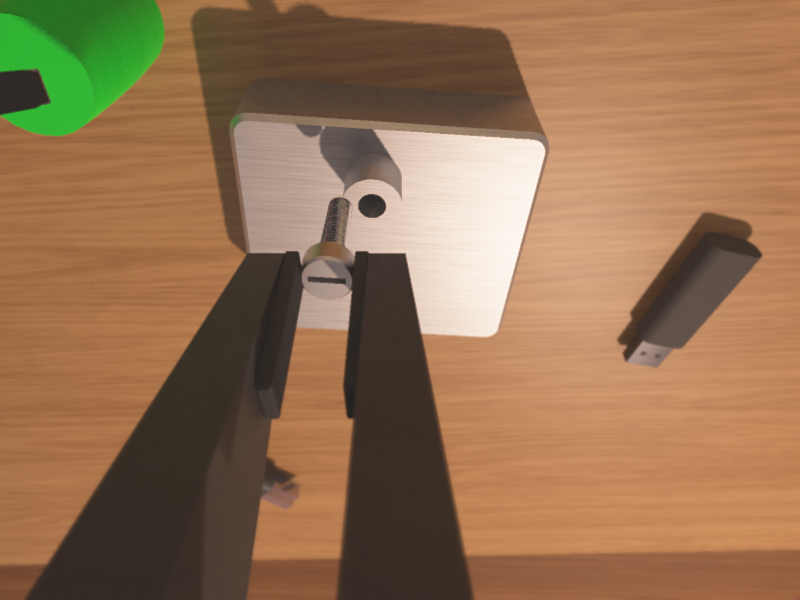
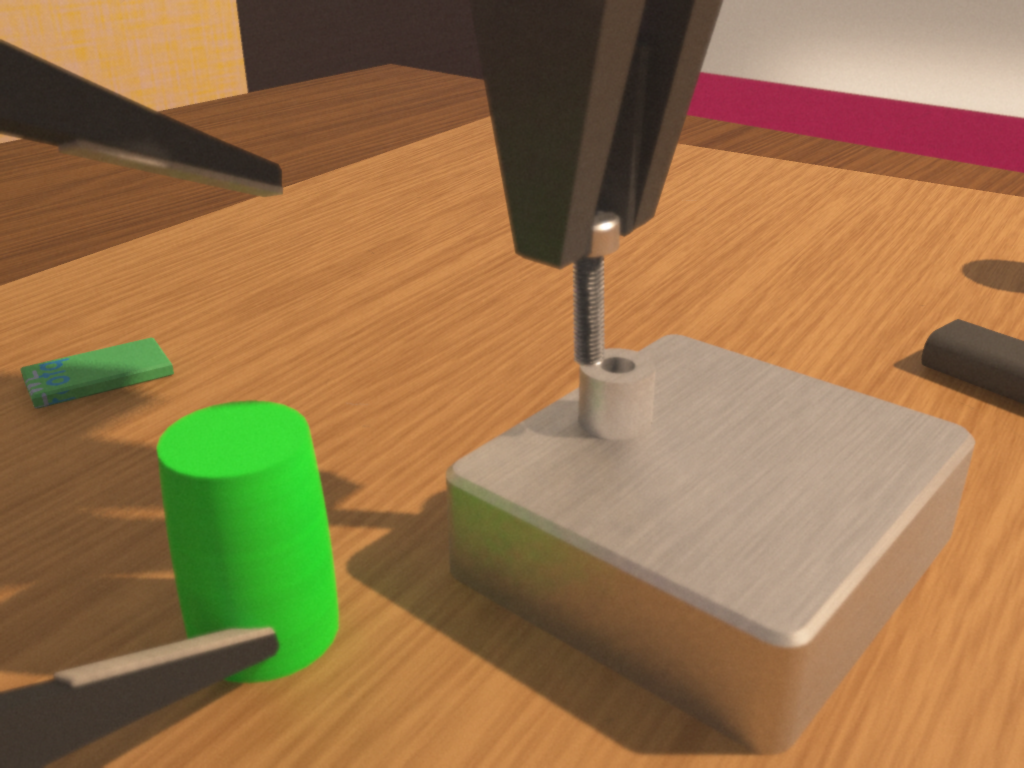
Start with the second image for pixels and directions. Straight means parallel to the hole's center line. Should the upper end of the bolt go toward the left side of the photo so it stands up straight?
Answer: No
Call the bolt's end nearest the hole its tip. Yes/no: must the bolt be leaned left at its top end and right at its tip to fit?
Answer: no
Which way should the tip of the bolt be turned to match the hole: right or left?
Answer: Left
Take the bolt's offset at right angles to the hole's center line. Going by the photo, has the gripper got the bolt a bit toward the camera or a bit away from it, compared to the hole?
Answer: A bit toward the camera, 4 mm.
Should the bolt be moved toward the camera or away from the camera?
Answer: away from the camera
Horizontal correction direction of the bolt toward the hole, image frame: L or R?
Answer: R
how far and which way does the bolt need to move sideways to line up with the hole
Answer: 5 mm right
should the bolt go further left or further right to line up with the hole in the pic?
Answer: further right
